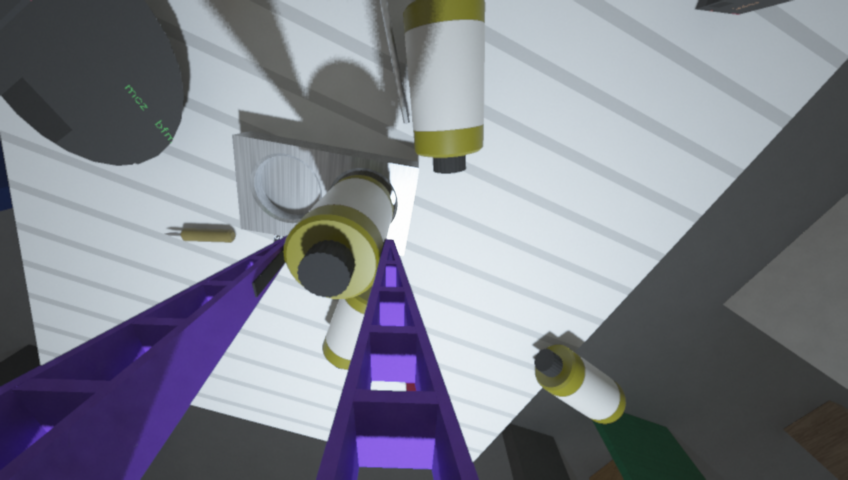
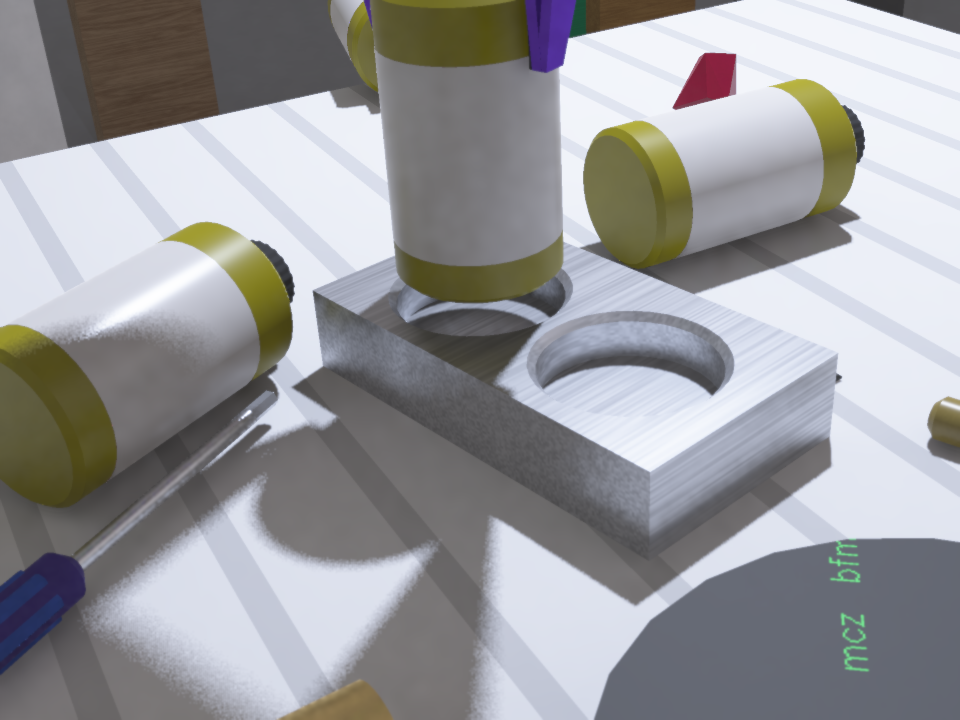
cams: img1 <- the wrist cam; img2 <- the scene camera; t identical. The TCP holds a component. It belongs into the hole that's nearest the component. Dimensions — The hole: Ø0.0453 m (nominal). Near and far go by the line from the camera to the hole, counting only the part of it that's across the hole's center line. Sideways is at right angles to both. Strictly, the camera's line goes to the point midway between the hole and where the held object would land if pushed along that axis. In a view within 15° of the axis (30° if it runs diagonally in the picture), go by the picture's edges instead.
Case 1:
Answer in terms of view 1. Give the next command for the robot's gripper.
It's lined up and straight, so guide it straight in.
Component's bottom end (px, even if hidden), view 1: [361, 206]
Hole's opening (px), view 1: [363, 203]
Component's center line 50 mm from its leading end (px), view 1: [344, 237]
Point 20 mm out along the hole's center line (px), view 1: [358, 213]
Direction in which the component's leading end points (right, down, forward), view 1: [0.02, -0.44, 0.90]
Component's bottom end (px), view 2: [480, 267]
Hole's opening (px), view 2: [480, 290]
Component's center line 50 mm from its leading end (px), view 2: [469, 83]
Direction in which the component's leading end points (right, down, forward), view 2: [0.05, 0.86, 0.51]
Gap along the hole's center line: 6.8 mm
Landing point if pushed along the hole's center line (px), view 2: [481, 290]
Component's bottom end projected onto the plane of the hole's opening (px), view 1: [363, 203]
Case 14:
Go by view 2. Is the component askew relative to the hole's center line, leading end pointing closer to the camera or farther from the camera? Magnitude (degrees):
0 degrees
